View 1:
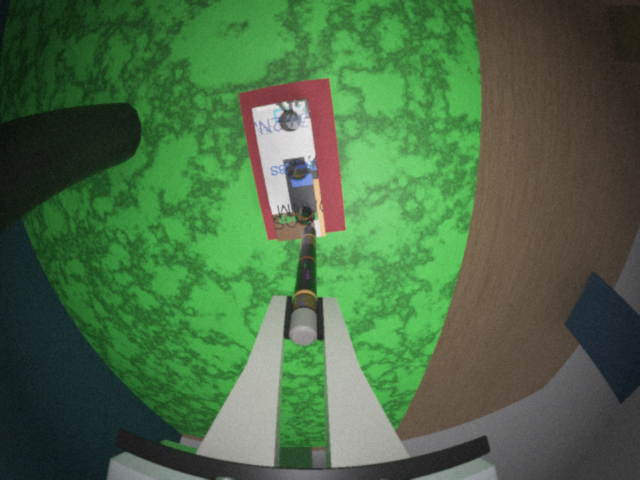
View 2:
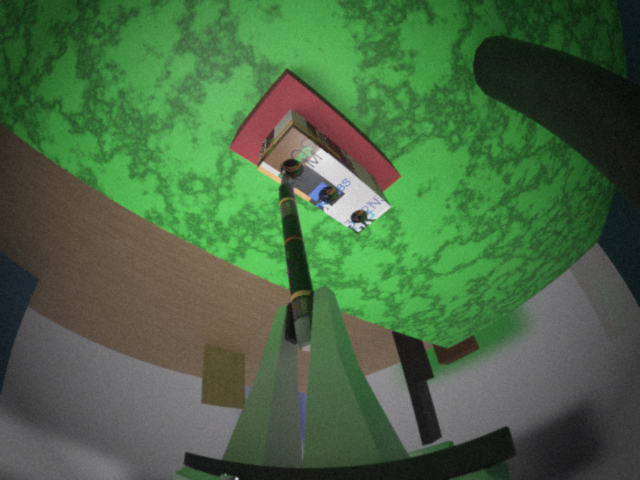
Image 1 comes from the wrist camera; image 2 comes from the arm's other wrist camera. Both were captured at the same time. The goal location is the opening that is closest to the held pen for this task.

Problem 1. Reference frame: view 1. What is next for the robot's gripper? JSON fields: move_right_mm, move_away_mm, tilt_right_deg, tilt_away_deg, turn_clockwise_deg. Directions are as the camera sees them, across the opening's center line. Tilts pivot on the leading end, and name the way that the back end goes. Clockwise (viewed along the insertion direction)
{"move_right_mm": -4.1, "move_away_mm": -3.2, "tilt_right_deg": 1, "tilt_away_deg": 4, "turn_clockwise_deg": 0}
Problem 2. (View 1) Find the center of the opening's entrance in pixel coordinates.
[304, 216]
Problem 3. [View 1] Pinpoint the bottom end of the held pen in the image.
[310, 221]
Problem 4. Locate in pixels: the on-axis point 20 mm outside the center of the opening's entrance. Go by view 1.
[303, 228]
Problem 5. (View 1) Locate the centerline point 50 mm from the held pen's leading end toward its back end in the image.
[307, 252]
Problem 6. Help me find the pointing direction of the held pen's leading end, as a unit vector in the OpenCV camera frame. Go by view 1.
[-0.02, -0.40, 0.92]
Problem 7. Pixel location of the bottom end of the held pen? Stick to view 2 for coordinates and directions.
[283, 170]
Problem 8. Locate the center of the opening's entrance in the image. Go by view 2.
[291, 169]
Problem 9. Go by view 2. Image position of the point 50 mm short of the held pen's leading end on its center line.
[290, 223]
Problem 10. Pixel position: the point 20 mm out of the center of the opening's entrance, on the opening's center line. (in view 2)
[292, 185]
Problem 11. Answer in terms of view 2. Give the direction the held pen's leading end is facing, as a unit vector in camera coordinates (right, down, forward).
[-0.18, -0.73, 0.66]
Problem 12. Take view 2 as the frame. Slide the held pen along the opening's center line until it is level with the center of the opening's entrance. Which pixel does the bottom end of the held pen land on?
[283, 169]
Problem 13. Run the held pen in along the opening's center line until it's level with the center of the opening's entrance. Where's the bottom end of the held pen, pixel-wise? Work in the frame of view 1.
[310, 220]
